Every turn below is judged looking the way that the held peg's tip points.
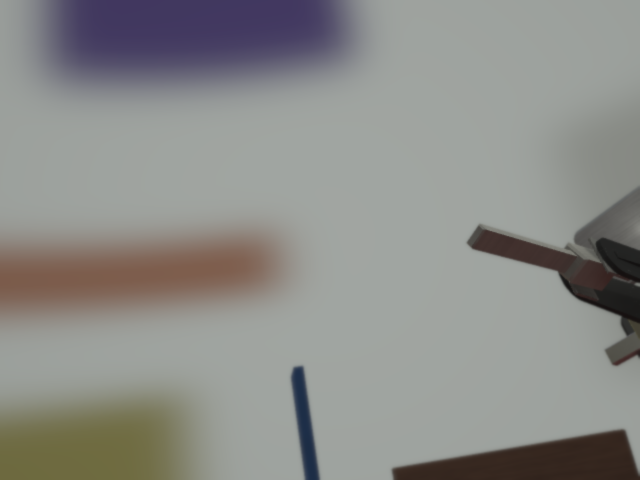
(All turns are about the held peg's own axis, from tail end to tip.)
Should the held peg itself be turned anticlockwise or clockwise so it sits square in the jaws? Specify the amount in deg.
18° anticlockwise
